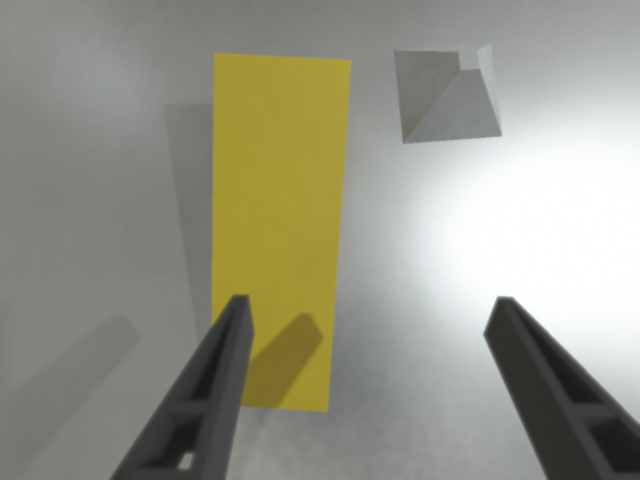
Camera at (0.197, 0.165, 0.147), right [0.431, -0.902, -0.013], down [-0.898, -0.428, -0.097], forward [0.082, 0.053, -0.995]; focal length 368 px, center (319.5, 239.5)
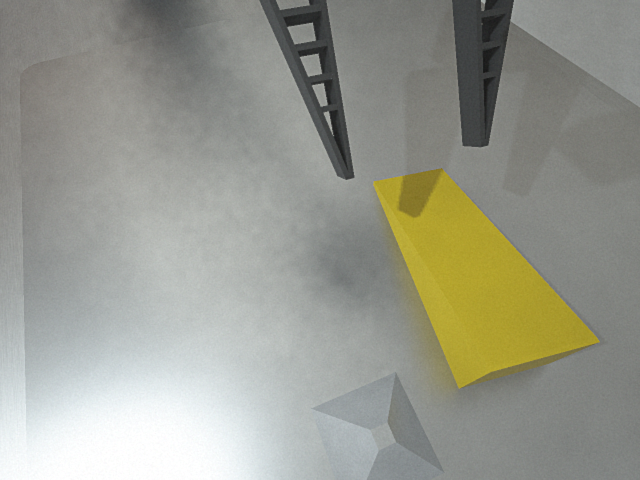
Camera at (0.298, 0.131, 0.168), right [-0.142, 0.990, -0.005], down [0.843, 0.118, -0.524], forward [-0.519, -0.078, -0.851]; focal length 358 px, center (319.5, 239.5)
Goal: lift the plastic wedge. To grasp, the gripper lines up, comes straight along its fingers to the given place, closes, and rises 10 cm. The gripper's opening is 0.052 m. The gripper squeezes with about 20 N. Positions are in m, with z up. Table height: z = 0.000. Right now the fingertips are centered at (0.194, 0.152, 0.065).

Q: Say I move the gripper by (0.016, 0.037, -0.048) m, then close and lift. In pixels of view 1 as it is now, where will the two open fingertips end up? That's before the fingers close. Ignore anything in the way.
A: (207, 215) and (352, 215)

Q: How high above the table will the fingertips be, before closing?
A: 0.017 m

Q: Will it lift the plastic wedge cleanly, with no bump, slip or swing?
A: Yes.
